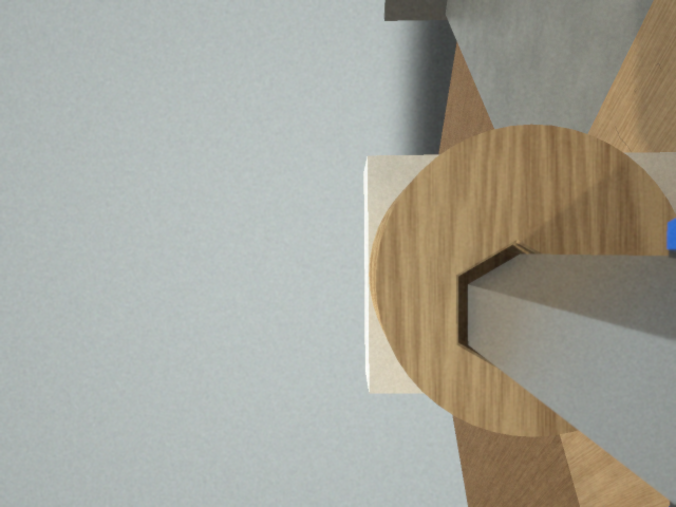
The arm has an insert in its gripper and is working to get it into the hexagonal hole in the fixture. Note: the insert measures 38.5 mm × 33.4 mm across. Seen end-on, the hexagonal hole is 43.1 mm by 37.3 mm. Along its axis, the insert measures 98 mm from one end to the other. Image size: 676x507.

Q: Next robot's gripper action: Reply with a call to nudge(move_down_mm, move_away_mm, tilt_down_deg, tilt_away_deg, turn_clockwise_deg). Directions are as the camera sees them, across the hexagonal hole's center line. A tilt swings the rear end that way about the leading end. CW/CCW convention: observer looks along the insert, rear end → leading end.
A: nudge(-1.1, -1.0, 0, 0, 0)
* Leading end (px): (520,314)
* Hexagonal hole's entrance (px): (517,309)
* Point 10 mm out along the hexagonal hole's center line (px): (529,313)
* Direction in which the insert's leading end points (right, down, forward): [0.02, 0.00, 1.00]
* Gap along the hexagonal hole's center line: 1.3 mm
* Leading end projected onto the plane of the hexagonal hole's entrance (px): (519,313)
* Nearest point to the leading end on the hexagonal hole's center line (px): (519,310)
